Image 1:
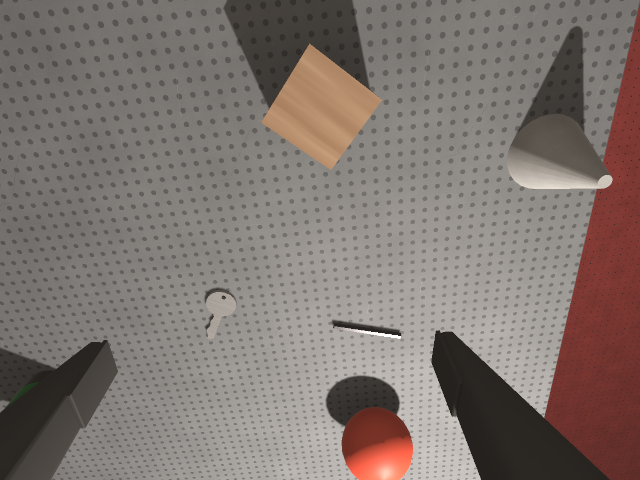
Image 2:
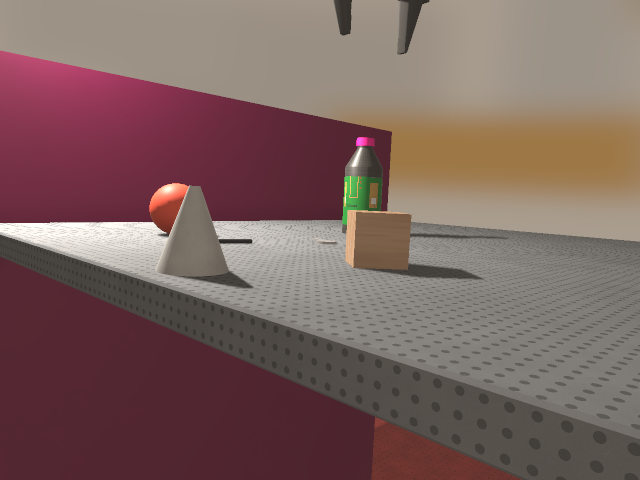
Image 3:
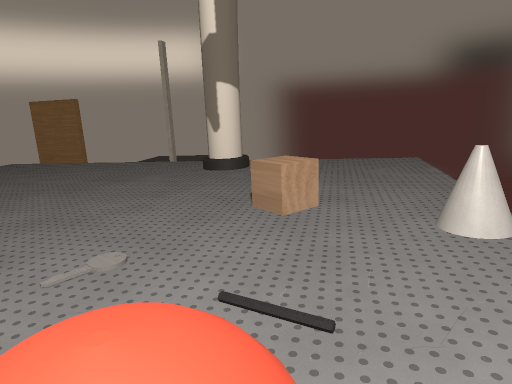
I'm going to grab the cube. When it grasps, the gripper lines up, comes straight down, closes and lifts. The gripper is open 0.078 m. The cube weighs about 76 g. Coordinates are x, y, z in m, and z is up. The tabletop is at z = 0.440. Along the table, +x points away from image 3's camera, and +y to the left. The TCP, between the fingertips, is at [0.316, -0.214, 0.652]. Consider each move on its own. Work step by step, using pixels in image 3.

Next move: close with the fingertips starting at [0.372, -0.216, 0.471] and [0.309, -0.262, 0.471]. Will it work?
Open fingertips: [262, 173] and [310, 182]
Their height above the table: 0.031 m
Way in: clear.
The fingers overlap it by 0.019 m from their tips.
Width at the pads: 0.049 m
Once gripped, the pads press on it head-on.
Weight: about 76 g
Center of mass: [284, 183], 0.000 m horizontally from the middle of where it's gripped
The pads can hold that.
Answer: Yes.

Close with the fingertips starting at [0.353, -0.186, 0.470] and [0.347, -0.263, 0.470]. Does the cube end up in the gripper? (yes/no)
Open fingertips: [234, 179] and [306, 176]
Their height above the table: 0.030 m
Way in: a finger hits the cube at [306, 159].
Answer: no

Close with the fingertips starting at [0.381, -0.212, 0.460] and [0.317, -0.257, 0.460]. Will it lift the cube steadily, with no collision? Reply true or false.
Open fingertips: [259, 182] and [305, 192]
Their height above the table: 0.020 m
Way in: clear.
The fingers overlap it by 0.031 m from their tips.
Width at the pads: 0.050 m
Once gripped, the pads press on it head-on.
Weight: about 76 g
Center of mass: [284, 183], 0.002 m horizontally from the middle of where it's gripped
The pads can hold that.
Answer: true

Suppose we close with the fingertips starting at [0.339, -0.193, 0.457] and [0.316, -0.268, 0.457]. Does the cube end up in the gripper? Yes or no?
Open fingertips: [241, 192] and [315, 194]
Their height above the table: 0.017 m
Way in: clear.
The fingers overlap it by 0.033 m from their tips.
They meet a corner or a slope.
That's too steep for friction to hold.
Answer: No

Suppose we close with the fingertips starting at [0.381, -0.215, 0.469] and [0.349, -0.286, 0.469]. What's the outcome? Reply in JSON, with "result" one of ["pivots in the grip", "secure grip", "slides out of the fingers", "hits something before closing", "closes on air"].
Open fingertips: [261, 174] and [327, 176]
Their height above the table: 0.029 m
Way in: clear.
The fingers overlap it by 0.022 m from their tips.
They meet a corner or a slope.
That's too steep for friction to hold.
Answer: {"result": "slides out of the fingers"}
